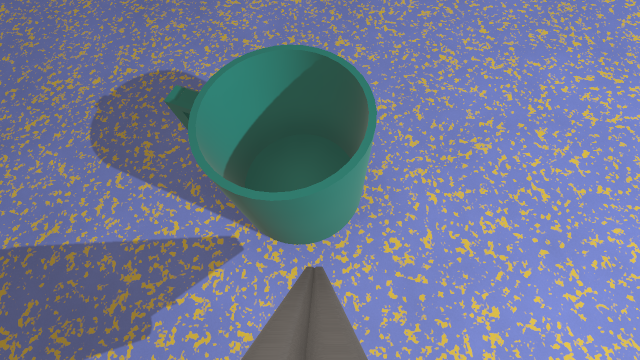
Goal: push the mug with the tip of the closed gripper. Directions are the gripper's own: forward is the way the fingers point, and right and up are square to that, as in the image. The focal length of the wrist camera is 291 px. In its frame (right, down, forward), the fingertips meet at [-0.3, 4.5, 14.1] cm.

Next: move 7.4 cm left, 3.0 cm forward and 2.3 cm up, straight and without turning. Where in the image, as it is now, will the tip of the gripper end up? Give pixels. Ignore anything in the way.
[186, 206]

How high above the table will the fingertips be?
3.3 cm

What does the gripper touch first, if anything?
Nothing
